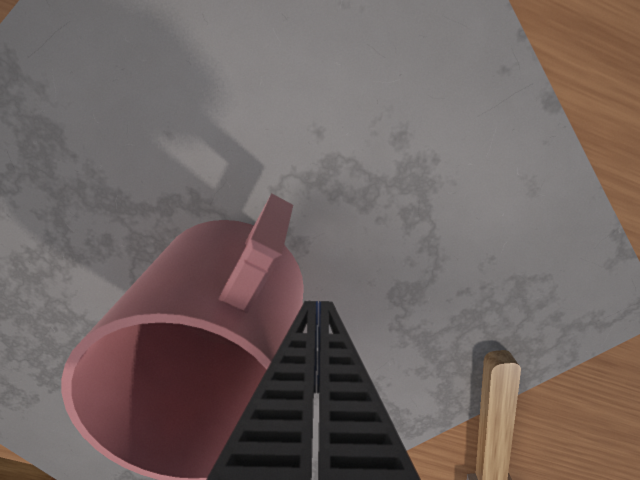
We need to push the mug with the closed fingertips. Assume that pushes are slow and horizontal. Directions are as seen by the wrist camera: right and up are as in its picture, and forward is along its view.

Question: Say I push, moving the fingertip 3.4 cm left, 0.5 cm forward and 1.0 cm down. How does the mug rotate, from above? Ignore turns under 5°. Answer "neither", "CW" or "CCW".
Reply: CCW

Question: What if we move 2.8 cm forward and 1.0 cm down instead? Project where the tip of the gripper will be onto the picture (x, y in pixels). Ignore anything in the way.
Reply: (318, 316)

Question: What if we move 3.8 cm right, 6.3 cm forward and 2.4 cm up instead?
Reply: (389, 242)
